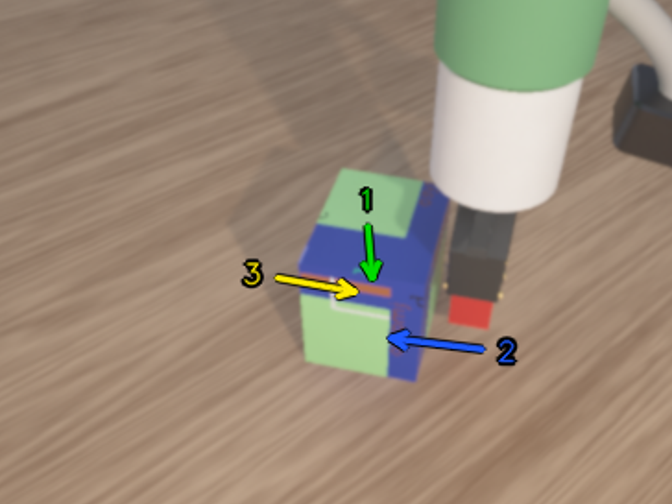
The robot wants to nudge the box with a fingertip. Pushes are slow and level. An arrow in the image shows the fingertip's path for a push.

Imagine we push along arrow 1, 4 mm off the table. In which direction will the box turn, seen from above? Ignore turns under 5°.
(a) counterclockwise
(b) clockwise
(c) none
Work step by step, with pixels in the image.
The push goes from (367, 226) to (372, 278).
In the image, it goes mostly down.
The center of mass is at (378, 274). Projected to the push's height, it's at (377, 315).
The push's line passes through the center of mass.
Pushing down, through the center of mass, slides it with almost no turn.
Answer: c
